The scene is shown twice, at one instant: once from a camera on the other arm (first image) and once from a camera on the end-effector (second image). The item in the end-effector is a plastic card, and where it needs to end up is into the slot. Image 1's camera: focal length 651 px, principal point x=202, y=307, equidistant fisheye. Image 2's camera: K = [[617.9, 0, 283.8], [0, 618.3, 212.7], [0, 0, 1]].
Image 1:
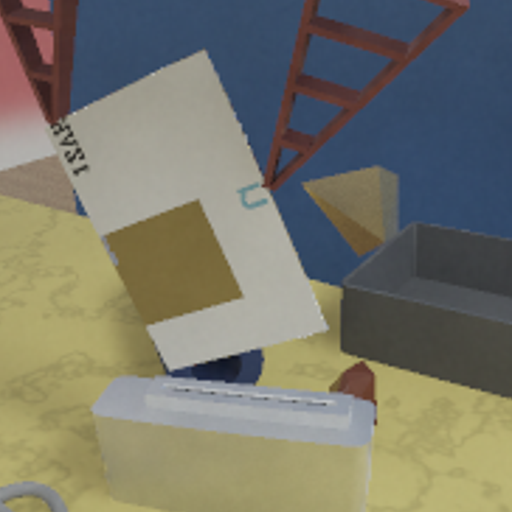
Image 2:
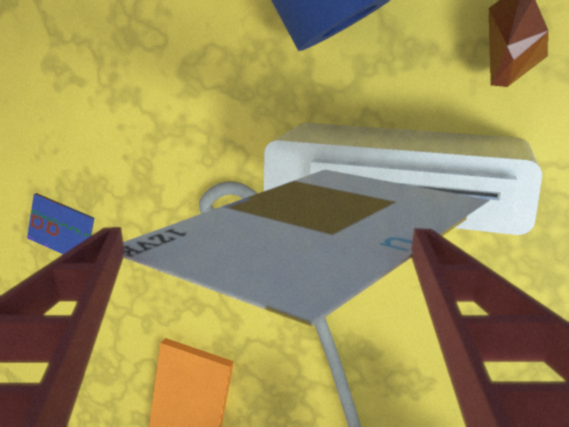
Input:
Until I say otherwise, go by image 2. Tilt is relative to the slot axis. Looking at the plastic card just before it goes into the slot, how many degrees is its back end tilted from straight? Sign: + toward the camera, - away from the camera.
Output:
-7°
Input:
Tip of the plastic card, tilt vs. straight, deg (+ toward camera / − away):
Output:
7°
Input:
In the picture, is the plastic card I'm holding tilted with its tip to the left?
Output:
No
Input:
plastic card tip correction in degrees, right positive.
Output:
-20
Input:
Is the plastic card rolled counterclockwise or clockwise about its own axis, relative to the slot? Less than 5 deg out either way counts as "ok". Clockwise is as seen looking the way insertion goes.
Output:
ok
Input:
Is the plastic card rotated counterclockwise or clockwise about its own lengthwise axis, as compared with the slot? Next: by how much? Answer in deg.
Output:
1 deg counterclockwise
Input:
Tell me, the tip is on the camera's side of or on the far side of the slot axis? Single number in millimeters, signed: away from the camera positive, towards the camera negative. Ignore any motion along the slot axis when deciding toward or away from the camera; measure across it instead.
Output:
-3.8
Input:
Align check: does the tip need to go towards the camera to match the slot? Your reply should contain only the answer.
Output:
no
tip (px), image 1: x=244, y=351
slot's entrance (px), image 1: x=247, y=395
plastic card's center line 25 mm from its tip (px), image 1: x=211, y=280
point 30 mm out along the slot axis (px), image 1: x=242, y=308
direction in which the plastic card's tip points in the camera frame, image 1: [0.41, 0.85, 0.32]
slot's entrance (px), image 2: x=408, y=187
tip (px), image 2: x=401, y=184
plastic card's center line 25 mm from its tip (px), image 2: x=357, y=205
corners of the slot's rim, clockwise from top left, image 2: x=327, y=178, x=494, y=193, x=493, y=197, x=327, y=182
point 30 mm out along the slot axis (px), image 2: x=397, y=215
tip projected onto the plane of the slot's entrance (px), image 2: x=405, y=174
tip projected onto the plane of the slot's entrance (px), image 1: x=246, y=387
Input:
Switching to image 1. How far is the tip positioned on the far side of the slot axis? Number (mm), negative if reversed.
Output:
4.5
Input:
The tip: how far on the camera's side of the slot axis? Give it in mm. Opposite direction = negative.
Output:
-4.5
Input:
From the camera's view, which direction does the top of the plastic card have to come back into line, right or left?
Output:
Right
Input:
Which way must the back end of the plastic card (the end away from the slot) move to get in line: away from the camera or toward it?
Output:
Toward it
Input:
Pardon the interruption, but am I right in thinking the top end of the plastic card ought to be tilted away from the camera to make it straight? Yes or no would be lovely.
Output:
No
